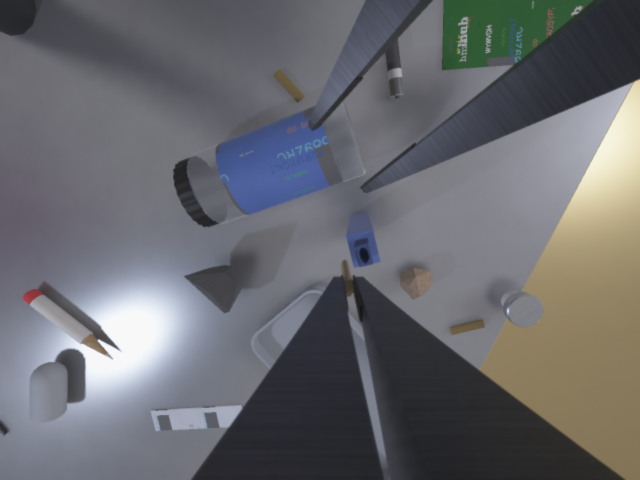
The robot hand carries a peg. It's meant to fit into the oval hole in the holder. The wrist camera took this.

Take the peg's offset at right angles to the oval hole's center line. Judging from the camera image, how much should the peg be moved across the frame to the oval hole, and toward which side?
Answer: 9.9 mm toward the right
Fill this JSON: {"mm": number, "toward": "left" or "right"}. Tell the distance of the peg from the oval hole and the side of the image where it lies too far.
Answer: {"mm": 9.9, "toward": "left"}
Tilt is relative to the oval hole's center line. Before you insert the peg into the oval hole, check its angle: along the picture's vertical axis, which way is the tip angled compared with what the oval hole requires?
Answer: Up
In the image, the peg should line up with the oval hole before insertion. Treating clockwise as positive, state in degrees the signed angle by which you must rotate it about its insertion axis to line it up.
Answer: -15°
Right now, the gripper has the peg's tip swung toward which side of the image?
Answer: Left
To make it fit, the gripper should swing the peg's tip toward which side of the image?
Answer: Right
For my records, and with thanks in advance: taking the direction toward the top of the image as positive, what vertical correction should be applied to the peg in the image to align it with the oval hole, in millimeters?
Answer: +5.4 mm
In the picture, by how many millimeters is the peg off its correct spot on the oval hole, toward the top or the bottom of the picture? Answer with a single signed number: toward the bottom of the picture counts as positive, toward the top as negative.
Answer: +5.4 mm
